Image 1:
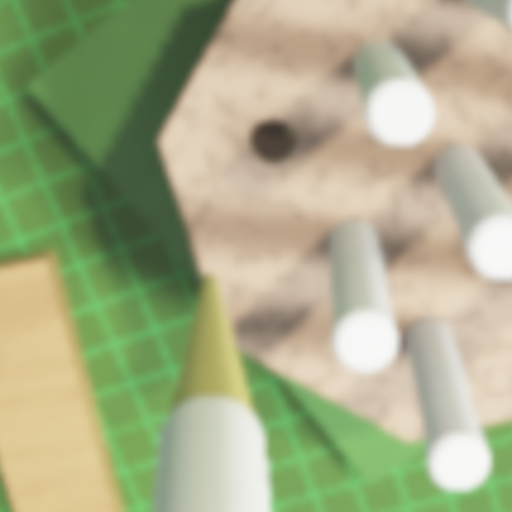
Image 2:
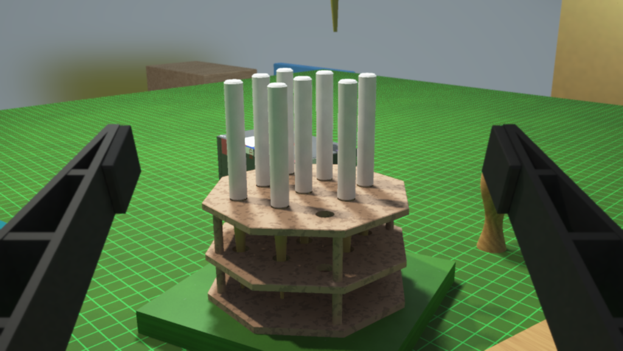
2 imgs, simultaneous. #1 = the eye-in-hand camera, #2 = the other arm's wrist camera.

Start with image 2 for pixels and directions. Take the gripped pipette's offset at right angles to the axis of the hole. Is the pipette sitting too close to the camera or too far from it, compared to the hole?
Too close
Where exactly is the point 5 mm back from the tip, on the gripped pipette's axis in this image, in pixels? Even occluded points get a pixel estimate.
[335, 20]
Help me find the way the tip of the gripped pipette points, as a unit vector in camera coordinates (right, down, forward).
[0.04, 0.97, 0.23]
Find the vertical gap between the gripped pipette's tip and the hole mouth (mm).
90
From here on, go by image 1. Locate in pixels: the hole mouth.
[272, 141]
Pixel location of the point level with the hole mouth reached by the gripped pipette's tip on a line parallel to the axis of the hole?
[244, 152]
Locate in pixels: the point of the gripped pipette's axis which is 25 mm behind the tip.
[210, 339]
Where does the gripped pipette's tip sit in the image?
[210, 278]
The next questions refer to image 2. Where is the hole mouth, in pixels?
[324, 214]
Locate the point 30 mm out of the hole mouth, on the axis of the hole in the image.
[325, 156]
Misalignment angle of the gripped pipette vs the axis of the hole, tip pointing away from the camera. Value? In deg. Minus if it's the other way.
-4
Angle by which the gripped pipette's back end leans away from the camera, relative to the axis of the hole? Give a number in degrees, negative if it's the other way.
4
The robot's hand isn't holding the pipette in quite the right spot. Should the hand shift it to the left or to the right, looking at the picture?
It should shift it to the left.
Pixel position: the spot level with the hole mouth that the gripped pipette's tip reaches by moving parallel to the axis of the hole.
[334, 217]
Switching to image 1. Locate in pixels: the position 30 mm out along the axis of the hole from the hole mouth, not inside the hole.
[267, 171]
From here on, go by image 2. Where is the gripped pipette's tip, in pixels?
[335, 32]
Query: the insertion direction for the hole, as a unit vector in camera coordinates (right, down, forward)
[0.01, 0.95, 0.30]
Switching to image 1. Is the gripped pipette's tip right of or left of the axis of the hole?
left
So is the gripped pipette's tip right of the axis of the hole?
no
